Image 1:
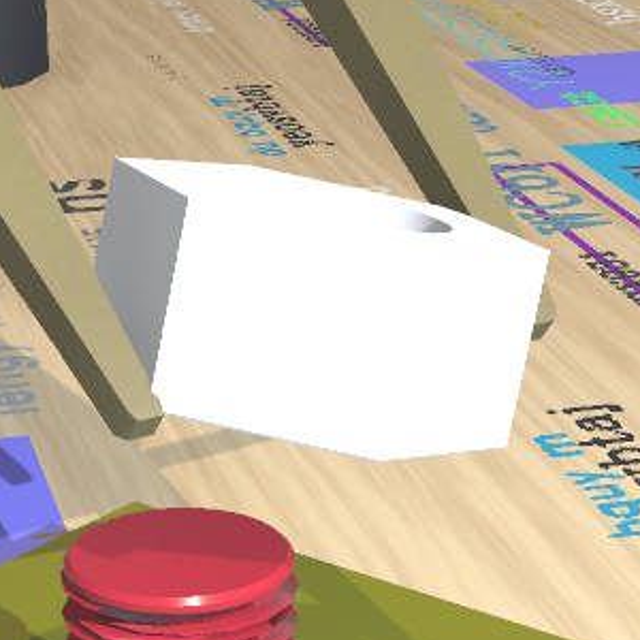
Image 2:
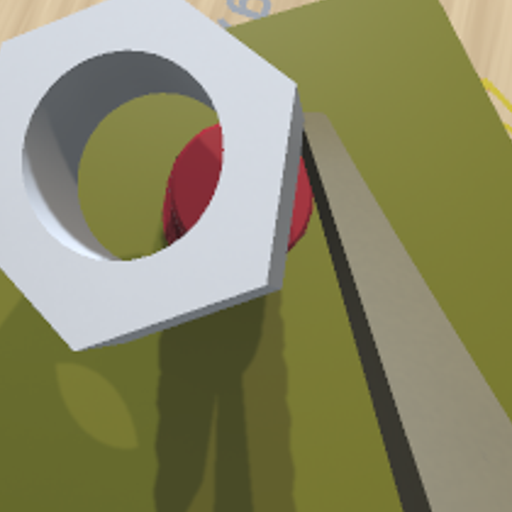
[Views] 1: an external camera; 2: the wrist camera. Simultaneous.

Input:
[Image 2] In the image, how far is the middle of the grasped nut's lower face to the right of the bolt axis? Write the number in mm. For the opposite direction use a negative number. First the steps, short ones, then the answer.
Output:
Bottom at (159, 177), bolt at (241, 190)
Gap along the axis ≈ 12.9 mm
Pushed straight on, it lands at (157, 191)
Its miss has a component of 84.6 px to the left
Scale that way ≈ 6.23 px/mm
Offset = 84.6 / 6.23 = 13.6 mm
Final answer: -13.6
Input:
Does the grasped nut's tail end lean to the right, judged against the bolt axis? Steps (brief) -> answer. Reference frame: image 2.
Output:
Bottom at (159, 177)
20 mm back along its center line: (120, 150)
If it were straight, that would be at (163, 147)
The difference has a component of 42.9 px to the left
At about 8.41 px/mm, that's 42.9 / 8.41 = 5.1 mm
Its tail end leans asin(5.1 / 20) = 15° that way, so its bottom points to the right
Final answer: no
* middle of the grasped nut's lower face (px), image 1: (289, 400)
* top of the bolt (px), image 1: (179, 550)
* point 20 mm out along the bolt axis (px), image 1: (174, 361)
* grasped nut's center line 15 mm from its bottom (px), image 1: (319, 256)
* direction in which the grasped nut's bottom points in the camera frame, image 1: [-0.20, 0.97, 0.17]
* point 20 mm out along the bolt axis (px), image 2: (260, 166)
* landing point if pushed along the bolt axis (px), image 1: (290, 518)
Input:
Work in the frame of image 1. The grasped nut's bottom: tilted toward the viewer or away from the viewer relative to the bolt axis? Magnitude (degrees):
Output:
9 deg toward
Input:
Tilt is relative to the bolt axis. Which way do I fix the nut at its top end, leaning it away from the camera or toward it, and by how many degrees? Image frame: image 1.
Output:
Toward the camera, 9°
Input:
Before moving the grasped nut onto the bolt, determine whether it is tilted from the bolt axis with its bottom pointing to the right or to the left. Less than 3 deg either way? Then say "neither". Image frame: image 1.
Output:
left
